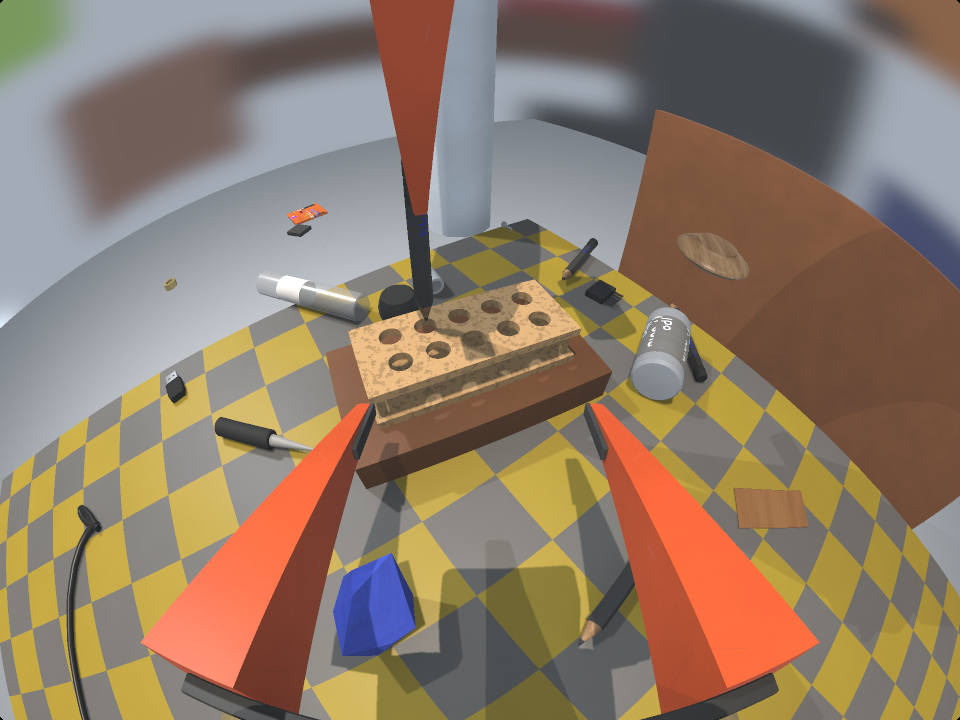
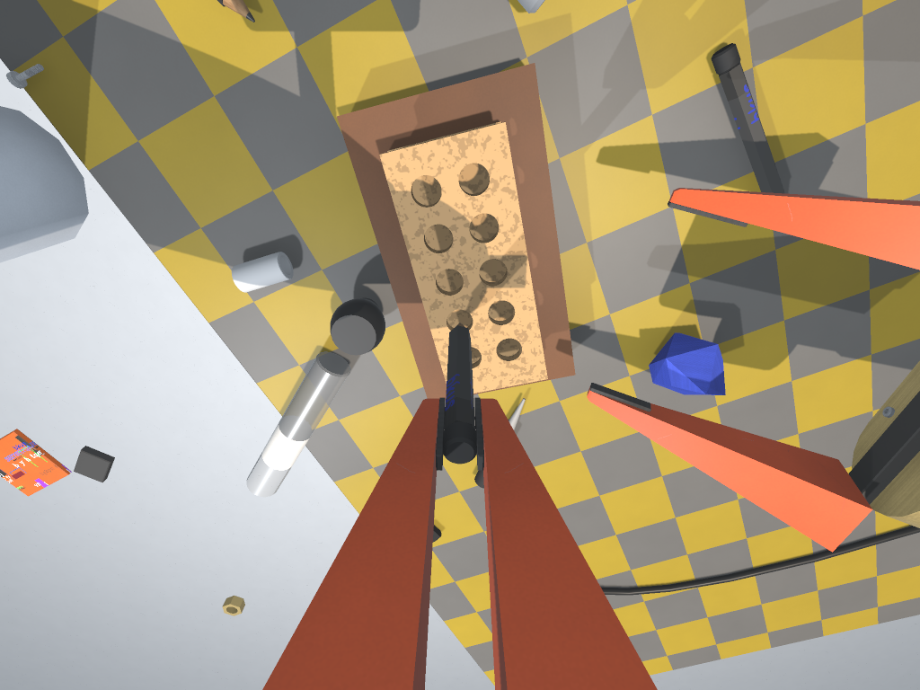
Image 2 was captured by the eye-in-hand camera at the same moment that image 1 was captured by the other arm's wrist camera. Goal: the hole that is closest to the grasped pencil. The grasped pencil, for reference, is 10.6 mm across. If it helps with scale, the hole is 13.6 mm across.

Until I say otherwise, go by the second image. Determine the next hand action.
It's lined up and straight, so push it straight in.
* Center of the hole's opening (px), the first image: (425, 325)
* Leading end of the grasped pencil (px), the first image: (426, 320)
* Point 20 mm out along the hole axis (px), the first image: (422, 298)
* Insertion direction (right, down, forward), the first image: [-0.02, 0.68, 0.73]
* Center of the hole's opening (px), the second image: (459, 321)
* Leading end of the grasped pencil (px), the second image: (460, 323)
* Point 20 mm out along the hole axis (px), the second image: (459, 339)
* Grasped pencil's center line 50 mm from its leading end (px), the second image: (460, 375)
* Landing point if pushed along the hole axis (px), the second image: (460, 320)
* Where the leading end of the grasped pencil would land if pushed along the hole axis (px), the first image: (426, 325)

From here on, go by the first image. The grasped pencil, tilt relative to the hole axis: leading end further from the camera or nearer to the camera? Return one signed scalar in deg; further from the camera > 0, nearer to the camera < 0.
0
